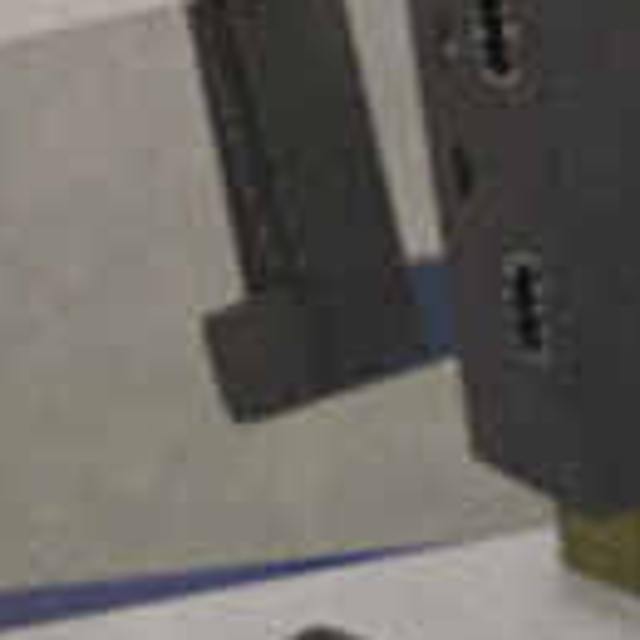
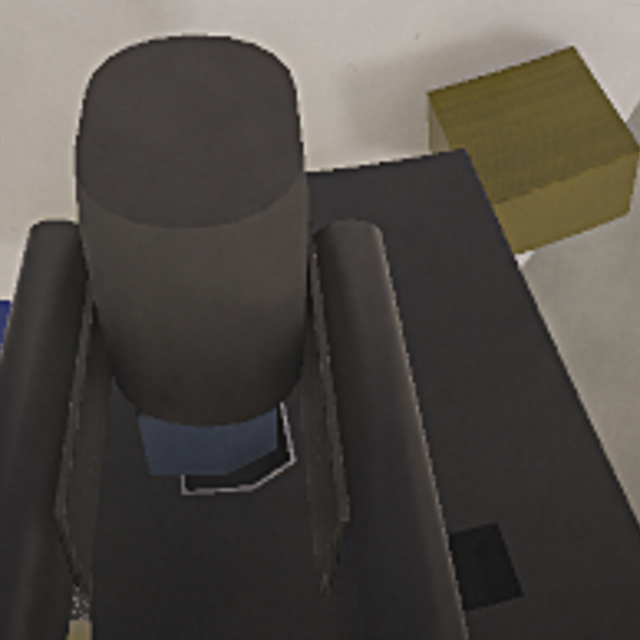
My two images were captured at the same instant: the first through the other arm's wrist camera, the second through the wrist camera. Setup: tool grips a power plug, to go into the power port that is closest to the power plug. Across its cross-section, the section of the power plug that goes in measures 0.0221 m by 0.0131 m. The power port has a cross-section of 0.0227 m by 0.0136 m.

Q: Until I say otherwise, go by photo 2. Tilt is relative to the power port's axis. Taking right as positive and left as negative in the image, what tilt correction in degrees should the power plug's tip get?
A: -3°

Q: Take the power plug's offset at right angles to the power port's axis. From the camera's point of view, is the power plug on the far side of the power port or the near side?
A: The near side

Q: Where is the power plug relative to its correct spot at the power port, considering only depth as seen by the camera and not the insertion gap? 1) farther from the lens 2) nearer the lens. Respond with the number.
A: 2

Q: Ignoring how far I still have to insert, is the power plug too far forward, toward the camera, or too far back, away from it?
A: It's too far forward.

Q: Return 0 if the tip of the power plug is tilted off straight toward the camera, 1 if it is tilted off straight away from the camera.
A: 0

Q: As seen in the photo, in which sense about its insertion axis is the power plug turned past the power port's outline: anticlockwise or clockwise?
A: clockwise

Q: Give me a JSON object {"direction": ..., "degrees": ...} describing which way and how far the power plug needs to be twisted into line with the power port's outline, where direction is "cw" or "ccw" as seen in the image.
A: {"direction": "ccw", "degrees": 6}

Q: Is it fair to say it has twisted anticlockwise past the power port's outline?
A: No

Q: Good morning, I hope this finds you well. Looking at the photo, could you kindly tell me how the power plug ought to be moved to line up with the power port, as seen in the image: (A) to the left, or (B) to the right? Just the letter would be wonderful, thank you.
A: B

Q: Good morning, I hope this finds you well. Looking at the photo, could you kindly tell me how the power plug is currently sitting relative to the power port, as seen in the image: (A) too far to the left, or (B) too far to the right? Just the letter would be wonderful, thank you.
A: A
